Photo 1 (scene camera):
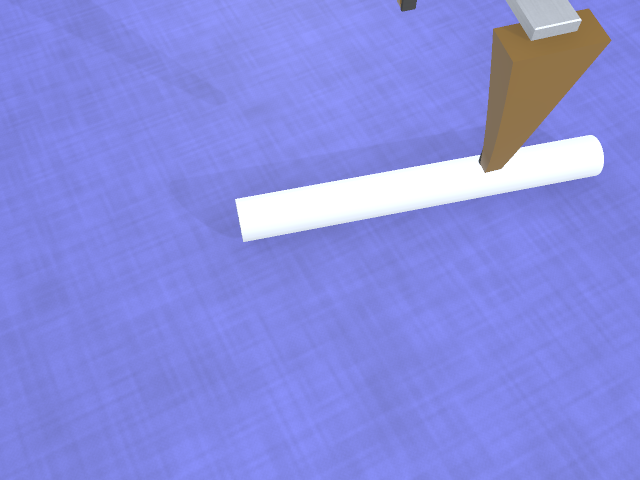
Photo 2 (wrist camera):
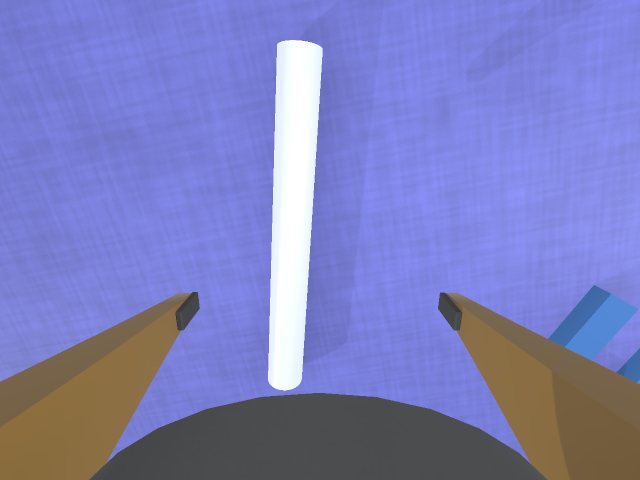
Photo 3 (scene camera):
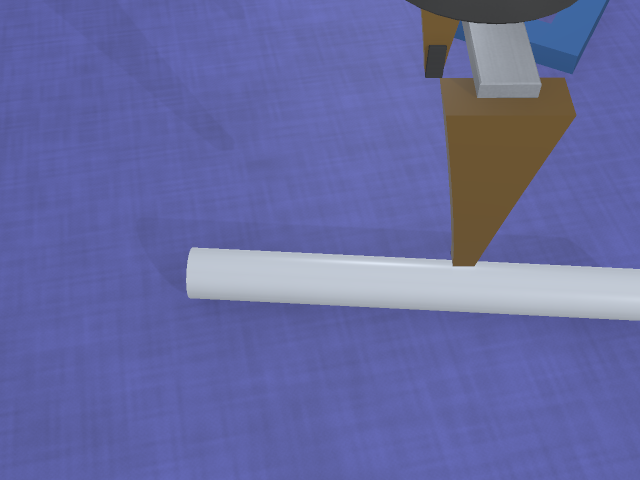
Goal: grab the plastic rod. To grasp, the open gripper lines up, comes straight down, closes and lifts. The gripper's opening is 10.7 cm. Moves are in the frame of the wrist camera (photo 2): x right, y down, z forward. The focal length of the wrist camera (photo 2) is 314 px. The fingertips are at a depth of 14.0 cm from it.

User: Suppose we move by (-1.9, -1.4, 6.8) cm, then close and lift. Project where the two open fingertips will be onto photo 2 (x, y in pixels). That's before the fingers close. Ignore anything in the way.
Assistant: (210, 259) and (371, 259)

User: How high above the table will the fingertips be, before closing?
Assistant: 1.2 cm

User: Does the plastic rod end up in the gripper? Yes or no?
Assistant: Yes

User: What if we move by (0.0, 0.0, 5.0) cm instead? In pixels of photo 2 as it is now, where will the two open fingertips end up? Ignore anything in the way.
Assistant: (230, 284) and (407, 284)

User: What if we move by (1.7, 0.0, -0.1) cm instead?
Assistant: (236, 300) and (477, 300)

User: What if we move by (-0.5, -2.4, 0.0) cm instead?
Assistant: (187, 247) and (427, 247)

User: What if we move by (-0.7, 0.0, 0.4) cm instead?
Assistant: (186, 298) and (419, 299)
